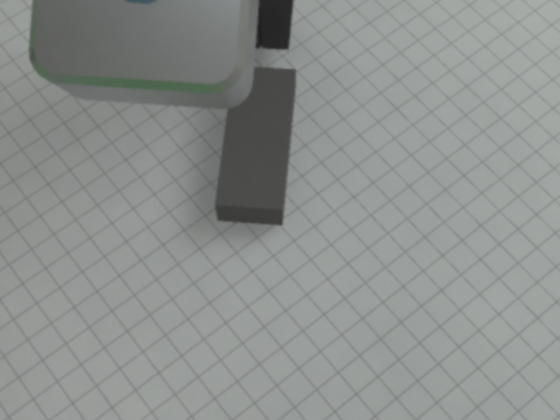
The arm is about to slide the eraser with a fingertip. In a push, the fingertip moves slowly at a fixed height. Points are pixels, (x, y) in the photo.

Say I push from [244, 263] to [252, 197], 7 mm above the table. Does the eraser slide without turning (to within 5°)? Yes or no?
Yes
